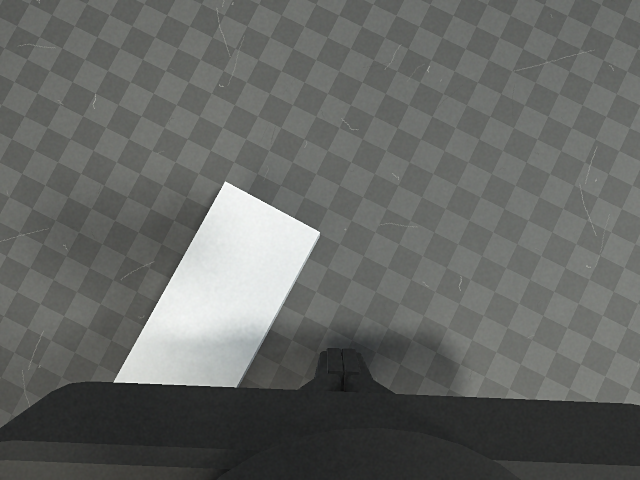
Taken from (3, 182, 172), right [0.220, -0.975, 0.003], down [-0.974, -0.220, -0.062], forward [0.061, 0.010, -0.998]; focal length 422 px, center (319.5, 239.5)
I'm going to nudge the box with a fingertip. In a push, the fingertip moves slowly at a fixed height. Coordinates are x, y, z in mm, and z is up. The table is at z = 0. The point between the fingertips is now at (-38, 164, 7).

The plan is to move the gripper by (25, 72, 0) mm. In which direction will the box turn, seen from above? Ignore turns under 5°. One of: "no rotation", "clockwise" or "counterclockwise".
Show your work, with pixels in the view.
The push goes from (339, 380) to (173, 275).
In the view, it goes mostly left.
The center of mass is at (213, 324).
The push's line passes above the center of mass.
Pushing left, above the center of mass, turns it counterclockwise.
Answer: counterclockwise

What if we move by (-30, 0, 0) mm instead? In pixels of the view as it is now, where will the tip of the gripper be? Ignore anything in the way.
(322, 458)

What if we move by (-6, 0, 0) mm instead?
(336, 396)
